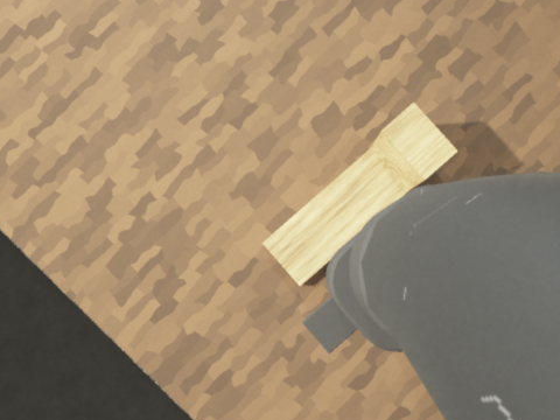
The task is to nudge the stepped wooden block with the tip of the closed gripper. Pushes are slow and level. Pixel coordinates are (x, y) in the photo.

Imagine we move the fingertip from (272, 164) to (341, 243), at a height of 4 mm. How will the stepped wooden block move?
It slides, and turns counterclockwise by about 35° (seen from above).
